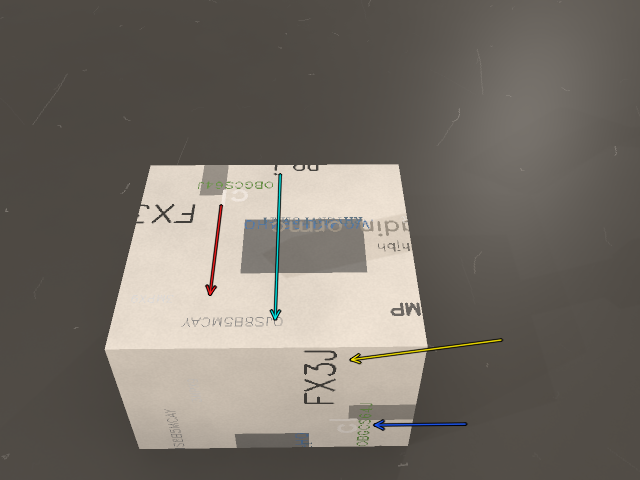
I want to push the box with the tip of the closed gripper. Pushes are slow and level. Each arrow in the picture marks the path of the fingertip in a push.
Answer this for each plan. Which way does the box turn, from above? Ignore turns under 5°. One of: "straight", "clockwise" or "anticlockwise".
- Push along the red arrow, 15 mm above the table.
anticlockwise
